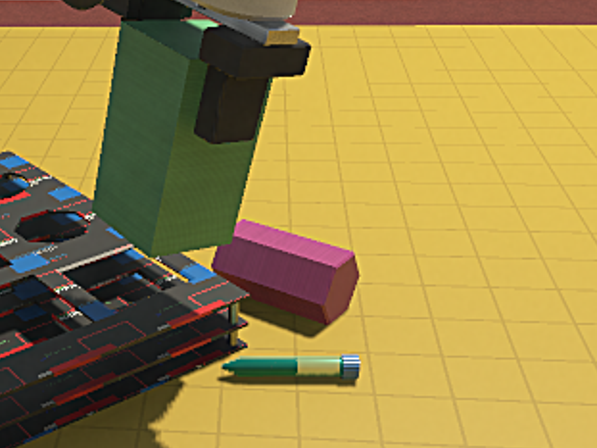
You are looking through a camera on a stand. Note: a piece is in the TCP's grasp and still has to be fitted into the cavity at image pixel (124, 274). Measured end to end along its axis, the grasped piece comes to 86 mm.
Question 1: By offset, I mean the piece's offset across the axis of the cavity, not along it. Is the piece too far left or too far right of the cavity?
right
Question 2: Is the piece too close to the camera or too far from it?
Too close
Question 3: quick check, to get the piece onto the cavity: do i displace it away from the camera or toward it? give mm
away from the camera, 29.2 mm
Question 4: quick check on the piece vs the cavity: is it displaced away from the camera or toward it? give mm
toward the camera, 29.2 mm
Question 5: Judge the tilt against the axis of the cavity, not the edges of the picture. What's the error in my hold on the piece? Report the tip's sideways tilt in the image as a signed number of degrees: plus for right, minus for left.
-11°
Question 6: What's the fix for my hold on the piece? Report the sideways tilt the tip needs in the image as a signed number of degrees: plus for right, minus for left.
11°
